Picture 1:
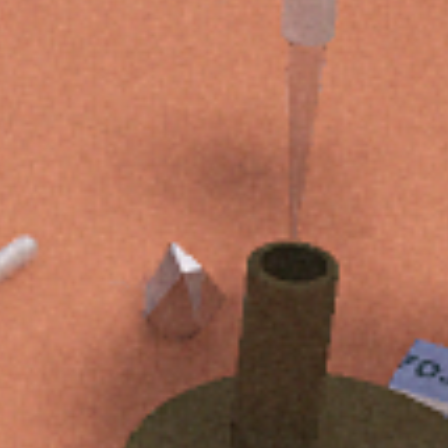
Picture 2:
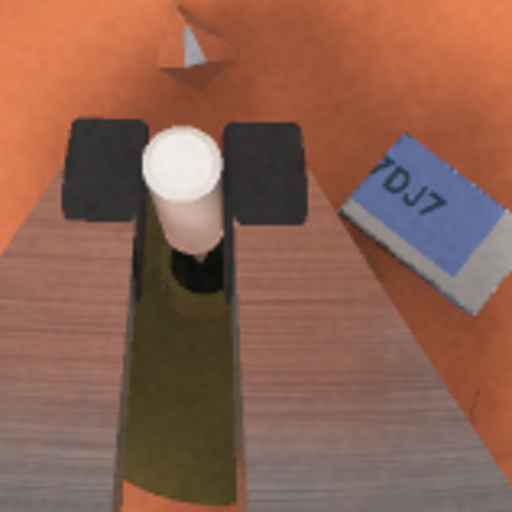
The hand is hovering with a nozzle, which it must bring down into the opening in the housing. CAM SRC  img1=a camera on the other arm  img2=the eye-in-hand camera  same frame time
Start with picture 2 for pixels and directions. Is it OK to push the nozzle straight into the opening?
Yes. It's lined up and straight, so push it straight in.
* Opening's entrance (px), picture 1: (293, 263)
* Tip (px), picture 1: (293, 236)
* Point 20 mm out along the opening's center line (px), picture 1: (305, 158)
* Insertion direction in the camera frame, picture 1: [-0.06, 0.77, 0.63]
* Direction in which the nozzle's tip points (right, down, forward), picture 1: [-0.02, 0.78, 0.63]
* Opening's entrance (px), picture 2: (204, 261)
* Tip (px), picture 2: (200, 258)
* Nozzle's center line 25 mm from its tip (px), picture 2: (196, 236)
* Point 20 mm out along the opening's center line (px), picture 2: (205, 248)
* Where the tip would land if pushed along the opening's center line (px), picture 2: (200, 261)
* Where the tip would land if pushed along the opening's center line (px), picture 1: (289, 264)
